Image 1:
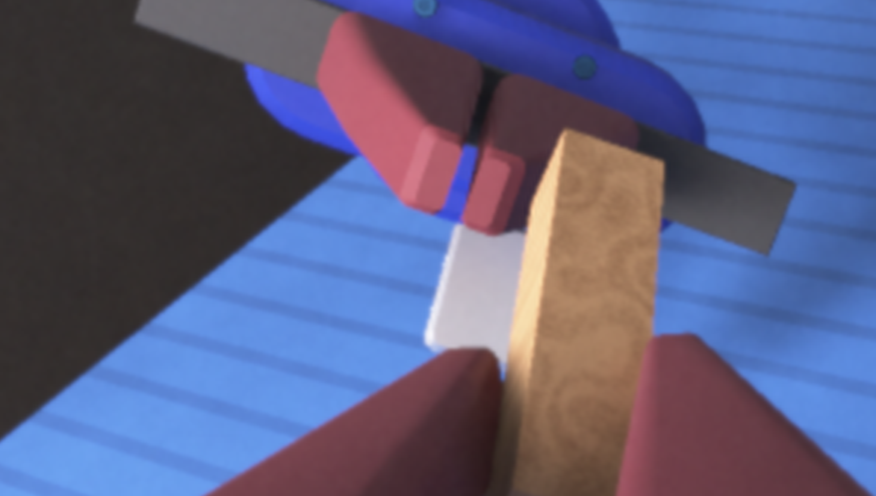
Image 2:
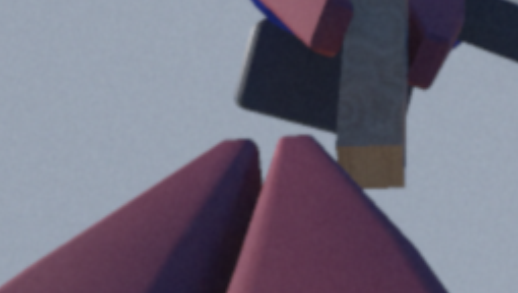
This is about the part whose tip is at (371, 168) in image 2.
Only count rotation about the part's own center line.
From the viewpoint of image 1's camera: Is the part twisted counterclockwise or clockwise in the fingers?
Clockwise
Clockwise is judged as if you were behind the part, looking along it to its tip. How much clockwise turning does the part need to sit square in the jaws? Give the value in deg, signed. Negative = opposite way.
-27.2
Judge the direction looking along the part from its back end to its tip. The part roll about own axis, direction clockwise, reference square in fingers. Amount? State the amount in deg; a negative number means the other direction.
27.2
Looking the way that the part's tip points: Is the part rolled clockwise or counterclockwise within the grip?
Clockwise
